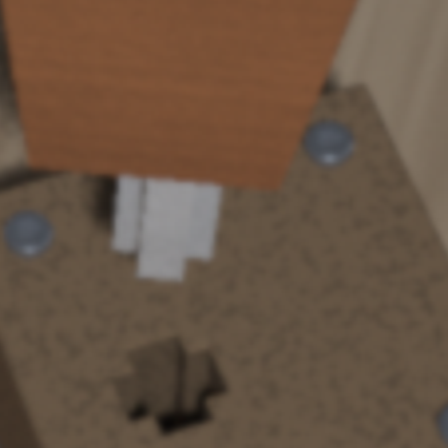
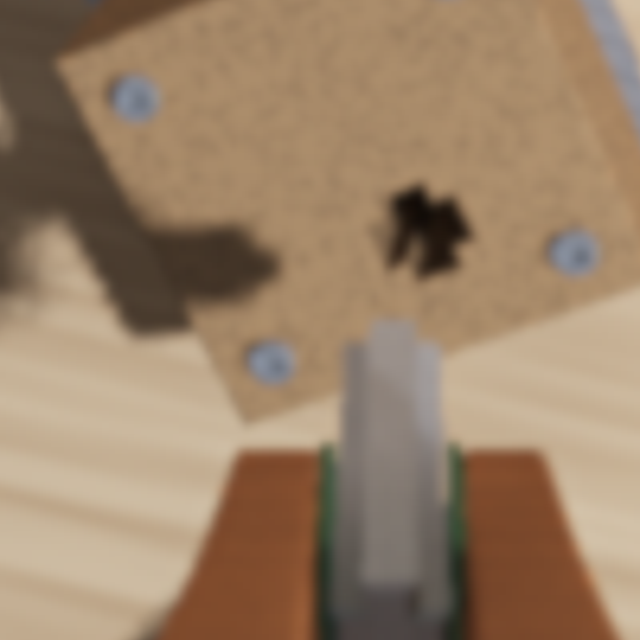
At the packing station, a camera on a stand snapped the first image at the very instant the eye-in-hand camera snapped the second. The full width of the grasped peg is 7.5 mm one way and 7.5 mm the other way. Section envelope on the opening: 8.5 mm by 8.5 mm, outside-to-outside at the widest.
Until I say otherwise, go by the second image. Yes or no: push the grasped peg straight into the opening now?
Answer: No. Tilt the grasped peg's tail end 6° left and 4° away from the camera, pivoting on its tip. Turn it 25° counterclockwise, as seen from its tail end. Move the grasped peg 0.5 mm left and 0.7 mm toward the camera. Then slide it straight in.
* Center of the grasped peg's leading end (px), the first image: (163, 237)
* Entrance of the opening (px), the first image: (169, 383)
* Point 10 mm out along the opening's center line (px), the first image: (171, 319)
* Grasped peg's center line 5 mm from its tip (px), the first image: (166, 208)
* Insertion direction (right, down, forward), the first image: [0.02, 0.54, 0.84]
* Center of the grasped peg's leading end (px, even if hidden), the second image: (391, 361)
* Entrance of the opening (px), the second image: (418, 234)
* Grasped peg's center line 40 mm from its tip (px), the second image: (390, 626)
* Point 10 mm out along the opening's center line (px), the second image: (405, 283)
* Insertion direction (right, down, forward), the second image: [0.11, -0.47, 0.88]
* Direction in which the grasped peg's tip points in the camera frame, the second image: [-0.01, -0.43, 0.90]
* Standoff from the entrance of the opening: 22.5 mm
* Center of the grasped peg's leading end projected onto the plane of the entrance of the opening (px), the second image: (422, 243)
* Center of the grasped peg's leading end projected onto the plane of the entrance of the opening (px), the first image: (159, 386)
